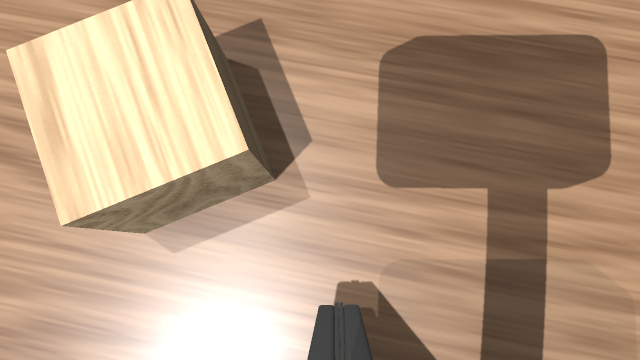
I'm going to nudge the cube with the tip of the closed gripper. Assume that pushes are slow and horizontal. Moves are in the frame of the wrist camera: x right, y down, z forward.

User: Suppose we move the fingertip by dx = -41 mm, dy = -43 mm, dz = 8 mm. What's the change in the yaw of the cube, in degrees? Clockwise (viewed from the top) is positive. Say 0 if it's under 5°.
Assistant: 0

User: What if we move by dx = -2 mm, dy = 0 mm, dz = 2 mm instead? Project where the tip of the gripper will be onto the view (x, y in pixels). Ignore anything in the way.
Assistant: (330, 323)

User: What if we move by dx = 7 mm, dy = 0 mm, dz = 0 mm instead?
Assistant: (368, 325)

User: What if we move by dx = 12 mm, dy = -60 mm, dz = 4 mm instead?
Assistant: (386, 87)
